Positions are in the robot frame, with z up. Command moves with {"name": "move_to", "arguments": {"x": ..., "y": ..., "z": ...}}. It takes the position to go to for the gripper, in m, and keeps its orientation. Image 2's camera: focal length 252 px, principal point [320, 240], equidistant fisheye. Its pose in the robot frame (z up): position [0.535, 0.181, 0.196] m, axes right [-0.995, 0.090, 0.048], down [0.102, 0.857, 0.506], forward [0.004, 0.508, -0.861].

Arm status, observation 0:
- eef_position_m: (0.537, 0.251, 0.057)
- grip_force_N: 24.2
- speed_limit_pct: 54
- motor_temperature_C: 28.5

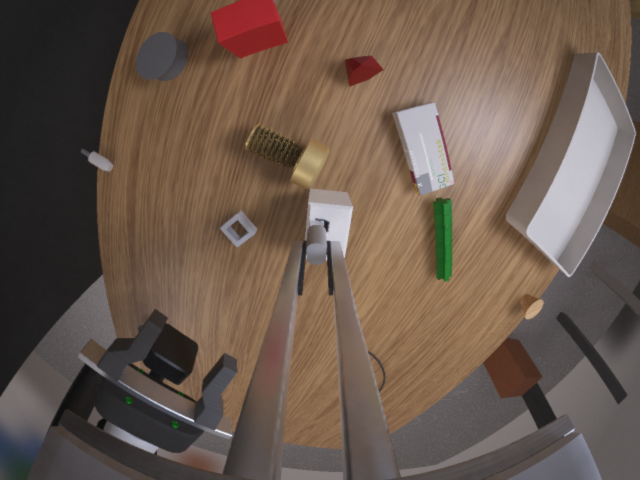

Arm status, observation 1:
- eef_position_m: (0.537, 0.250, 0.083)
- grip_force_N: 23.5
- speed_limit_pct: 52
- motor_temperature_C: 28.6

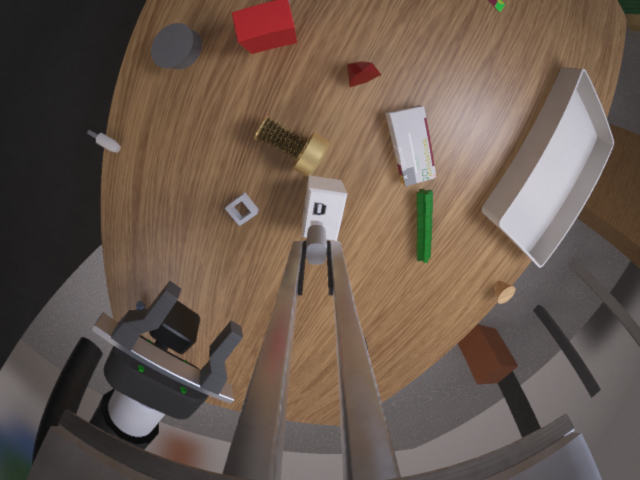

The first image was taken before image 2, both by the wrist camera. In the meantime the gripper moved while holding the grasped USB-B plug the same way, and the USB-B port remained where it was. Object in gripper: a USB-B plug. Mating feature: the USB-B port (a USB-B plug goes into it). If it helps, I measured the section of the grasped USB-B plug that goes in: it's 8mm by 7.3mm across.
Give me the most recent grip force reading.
23.5 N

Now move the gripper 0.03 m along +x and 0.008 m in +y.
{"name": "move_to", "arguments": {"x": 0.567, "y": 0.258, "z": 0.083}}
